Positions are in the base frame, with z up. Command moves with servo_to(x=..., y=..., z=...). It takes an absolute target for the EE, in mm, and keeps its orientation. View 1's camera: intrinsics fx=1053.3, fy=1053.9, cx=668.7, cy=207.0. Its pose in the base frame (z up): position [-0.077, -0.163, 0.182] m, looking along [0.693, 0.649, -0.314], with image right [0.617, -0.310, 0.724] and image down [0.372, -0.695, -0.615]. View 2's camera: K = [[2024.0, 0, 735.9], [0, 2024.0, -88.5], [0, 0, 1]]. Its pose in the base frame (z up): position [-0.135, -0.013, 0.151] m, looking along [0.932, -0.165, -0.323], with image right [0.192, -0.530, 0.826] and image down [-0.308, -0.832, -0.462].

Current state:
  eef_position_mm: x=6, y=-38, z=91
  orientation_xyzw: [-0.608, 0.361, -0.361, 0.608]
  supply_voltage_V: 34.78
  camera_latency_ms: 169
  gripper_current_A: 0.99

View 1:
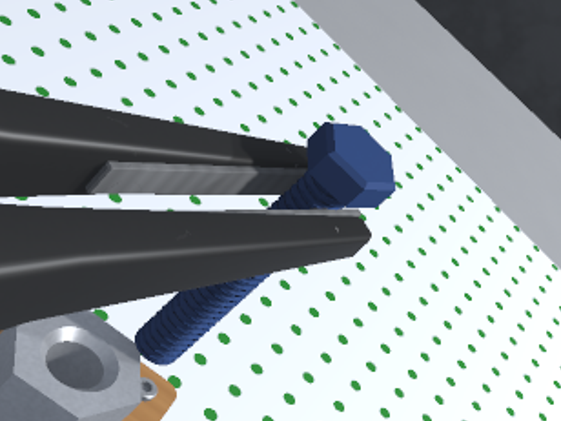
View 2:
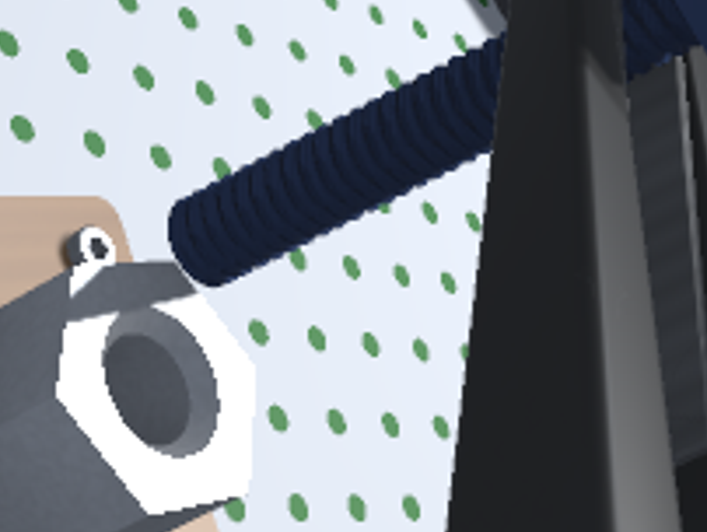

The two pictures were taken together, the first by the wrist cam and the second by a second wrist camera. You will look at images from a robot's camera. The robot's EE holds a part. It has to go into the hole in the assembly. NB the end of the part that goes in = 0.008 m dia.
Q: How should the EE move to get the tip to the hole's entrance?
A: servo_to(x=-5, y=-44, z=90)
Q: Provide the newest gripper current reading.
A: 0.99 A
